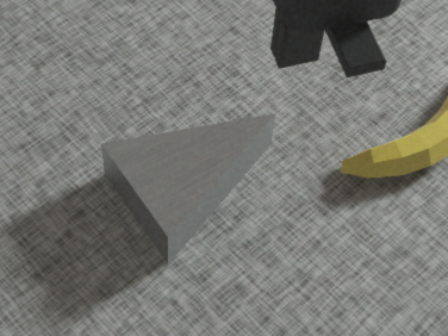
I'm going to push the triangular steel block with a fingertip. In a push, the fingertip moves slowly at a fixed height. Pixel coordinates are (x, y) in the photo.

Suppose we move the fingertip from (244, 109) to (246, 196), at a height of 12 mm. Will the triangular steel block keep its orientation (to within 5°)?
No.
